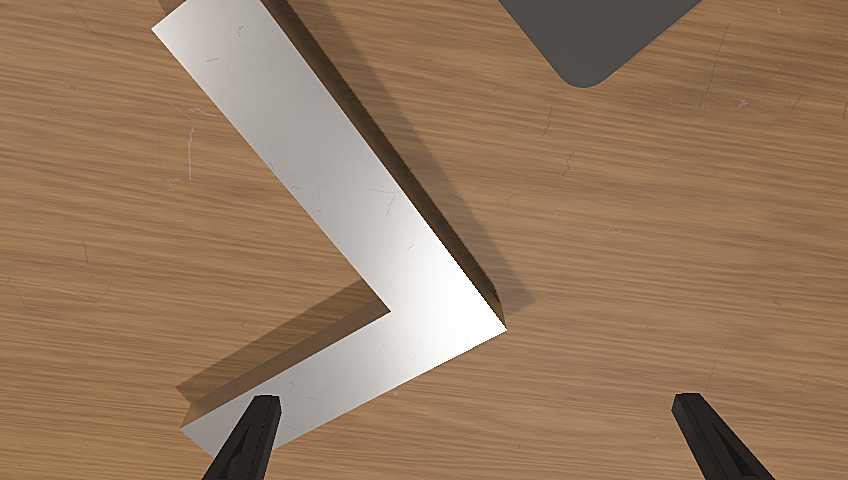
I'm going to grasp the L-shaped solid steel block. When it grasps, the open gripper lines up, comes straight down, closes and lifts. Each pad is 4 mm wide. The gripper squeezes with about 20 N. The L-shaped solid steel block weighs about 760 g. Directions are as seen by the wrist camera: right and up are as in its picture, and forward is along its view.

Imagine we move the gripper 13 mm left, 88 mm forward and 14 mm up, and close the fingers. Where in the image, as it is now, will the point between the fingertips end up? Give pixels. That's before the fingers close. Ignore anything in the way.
(412, 287)

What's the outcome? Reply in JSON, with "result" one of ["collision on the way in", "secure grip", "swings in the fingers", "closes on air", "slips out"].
{"result": "closes on air"}
